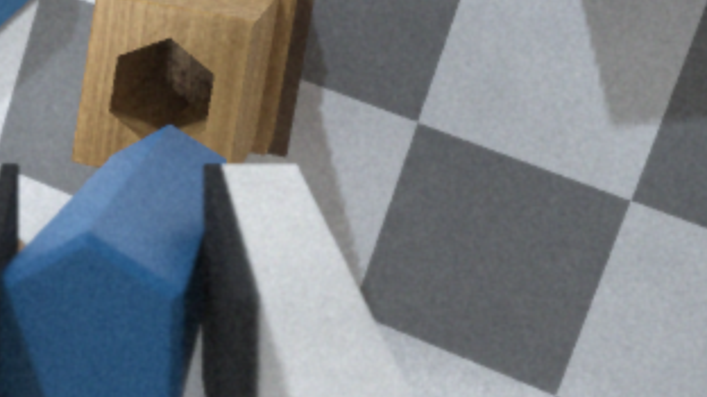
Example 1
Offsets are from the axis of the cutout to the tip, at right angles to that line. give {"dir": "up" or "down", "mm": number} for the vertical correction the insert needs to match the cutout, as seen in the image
{"dir": "up", "mm": 4}
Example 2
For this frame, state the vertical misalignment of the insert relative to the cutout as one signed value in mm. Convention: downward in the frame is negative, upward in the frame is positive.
-4 mm
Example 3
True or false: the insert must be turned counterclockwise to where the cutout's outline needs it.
False
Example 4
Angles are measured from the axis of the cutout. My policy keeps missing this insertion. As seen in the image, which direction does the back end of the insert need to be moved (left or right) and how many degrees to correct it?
Left, 5 degrees
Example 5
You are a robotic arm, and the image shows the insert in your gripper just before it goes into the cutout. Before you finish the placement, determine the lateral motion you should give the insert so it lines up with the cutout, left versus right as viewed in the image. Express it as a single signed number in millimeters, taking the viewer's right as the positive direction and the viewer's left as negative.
-7 mm
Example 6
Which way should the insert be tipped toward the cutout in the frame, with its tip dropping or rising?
rising
